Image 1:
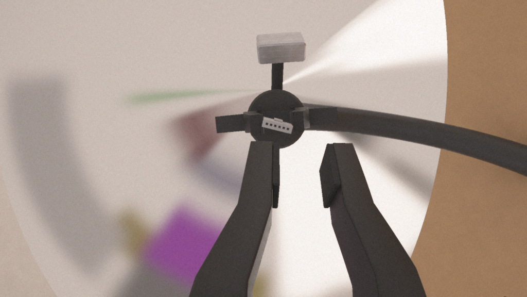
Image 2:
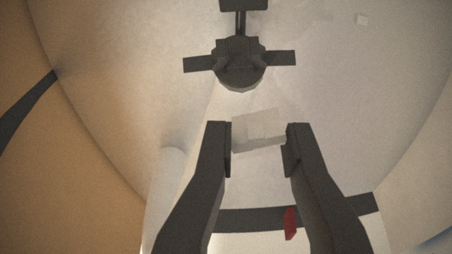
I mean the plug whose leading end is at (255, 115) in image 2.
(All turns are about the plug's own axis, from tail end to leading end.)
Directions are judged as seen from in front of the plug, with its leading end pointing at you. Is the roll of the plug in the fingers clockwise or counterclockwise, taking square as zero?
Clockwise
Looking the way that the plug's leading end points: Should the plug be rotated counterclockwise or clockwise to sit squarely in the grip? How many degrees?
Clockwise, 18.6 degrees
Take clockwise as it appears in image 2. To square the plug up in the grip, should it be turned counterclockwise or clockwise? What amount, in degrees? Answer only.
Clockwise, 18.6 degrees
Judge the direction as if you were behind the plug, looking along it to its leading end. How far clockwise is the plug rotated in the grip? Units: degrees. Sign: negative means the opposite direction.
-18.6
